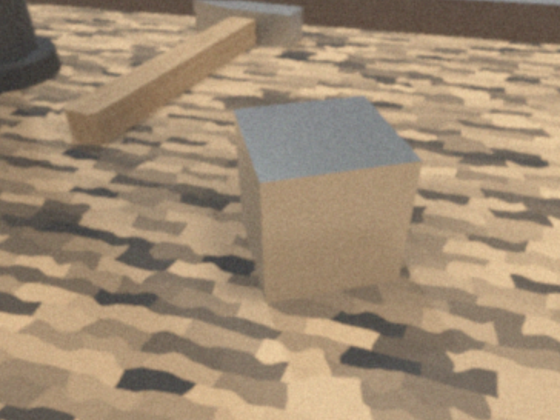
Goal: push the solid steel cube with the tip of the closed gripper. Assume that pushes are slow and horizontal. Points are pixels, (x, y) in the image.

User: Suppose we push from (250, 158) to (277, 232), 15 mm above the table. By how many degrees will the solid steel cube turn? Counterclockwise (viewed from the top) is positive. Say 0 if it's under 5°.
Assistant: 25
